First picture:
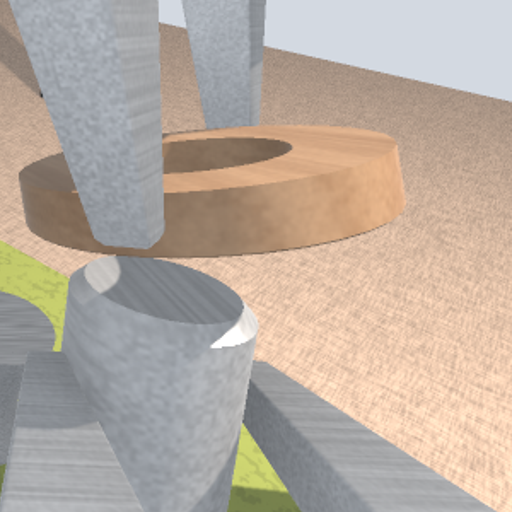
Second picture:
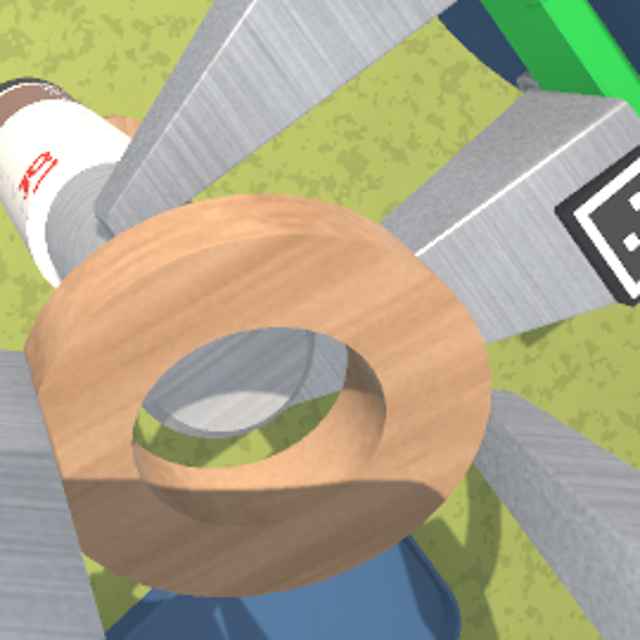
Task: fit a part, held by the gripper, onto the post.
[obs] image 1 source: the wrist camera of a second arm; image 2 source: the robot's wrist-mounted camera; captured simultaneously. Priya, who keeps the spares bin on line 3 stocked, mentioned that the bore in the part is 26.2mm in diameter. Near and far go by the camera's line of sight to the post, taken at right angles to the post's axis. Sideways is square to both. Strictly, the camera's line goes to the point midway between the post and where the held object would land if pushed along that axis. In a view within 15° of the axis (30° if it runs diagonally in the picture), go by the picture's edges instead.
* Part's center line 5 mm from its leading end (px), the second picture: (247, 412)
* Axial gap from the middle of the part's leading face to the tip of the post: 11.6 mm
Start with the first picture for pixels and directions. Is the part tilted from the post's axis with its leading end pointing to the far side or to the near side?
Near side
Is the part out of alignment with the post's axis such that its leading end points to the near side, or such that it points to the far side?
Near side
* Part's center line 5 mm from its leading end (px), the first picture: (188, 172)
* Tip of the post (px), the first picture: (160, 286)
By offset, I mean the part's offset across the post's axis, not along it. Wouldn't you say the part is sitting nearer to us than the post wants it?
No
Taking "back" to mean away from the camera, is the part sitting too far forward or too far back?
too far back
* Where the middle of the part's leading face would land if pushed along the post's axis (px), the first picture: (182, 281)
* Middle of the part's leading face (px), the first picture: (193, 206)
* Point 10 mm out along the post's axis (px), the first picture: (169, 220)
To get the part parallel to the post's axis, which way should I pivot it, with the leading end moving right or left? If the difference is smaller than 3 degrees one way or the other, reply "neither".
Left
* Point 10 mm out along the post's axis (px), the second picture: (259, 390)
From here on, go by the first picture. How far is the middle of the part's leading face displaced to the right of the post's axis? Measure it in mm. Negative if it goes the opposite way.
2.8
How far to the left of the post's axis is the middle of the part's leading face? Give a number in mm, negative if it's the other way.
-2.8
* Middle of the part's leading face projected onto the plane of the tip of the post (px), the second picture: (190, 333)
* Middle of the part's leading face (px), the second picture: (228, 378)
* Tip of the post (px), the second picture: (223, 350)
